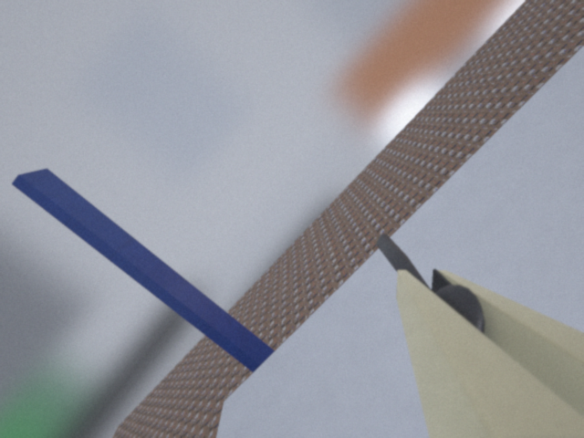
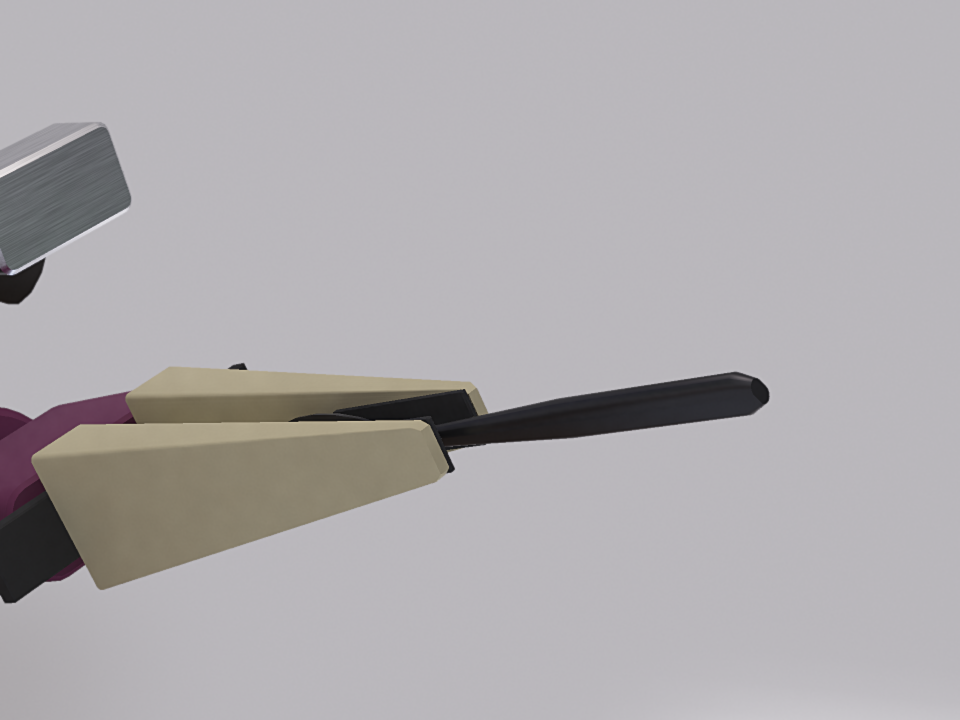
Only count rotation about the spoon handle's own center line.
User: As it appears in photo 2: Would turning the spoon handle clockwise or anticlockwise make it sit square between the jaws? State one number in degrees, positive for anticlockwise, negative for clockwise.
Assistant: -28.0

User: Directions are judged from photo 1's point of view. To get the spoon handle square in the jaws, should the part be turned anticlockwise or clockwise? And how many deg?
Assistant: 28.0 degrees anticlockwise

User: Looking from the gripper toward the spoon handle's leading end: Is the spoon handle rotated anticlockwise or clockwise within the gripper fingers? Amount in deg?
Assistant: 28.0 degrees clockwise
